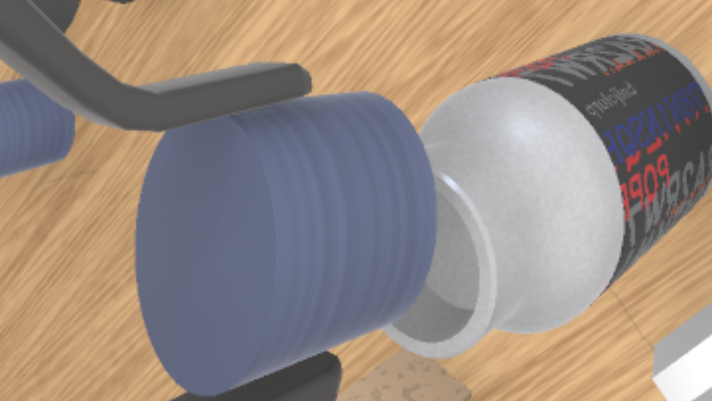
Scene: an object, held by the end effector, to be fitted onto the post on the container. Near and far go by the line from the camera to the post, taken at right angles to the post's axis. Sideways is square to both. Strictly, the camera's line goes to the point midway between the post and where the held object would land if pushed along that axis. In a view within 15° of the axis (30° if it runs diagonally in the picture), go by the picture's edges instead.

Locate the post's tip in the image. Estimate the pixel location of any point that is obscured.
(415, 260)
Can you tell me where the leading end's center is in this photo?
(361, 206)
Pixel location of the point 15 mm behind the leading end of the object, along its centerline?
(264, 230)
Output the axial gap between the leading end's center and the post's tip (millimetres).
4.2
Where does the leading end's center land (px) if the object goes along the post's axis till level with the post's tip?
(383, 195)
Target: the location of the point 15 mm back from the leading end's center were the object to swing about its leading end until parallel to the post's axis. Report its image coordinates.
(272, 249)
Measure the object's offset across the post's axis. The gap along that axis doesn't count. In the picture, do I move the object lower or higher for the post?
Move it lower in the picture.
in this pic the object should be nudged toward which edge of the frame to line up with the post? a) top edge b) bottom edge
b
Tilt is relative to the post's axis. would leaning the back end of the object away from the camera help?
no
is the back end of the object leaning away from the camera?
yes
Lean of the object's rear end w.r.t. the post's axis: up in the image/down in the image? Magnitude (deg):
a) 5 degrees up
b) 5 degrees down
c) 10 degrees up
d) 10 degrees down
c
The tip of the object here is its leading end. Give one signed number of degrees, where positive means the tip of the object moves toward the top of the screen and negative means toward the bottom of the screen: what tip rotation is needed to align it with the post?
10
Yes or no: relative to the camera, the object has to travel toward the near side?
Yes
